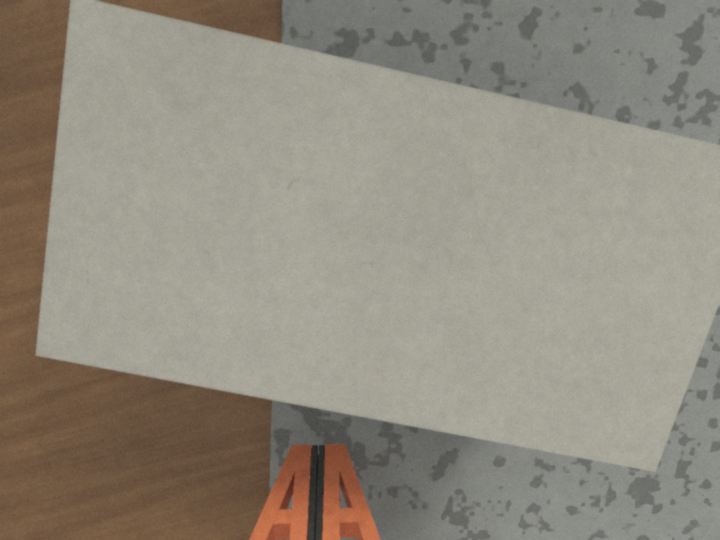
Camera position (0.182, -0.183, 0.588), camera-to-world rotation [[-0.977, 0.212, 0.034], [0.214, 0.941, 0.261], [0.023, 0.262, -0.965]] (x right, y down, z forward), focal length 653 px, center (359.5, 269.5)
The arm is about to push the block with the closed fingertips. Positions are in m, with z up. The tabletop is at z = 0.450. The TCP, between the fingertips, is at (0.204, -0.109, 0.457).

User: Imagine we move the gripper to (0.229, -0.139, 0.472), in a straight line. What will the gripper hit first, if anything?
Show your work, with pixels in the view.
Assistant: Path of the gripper's tip: (318, 451) to (151, 381)
Height above the table: 0.007 m to 0.022 m
Nothing is in the way.
Answer: Nothing
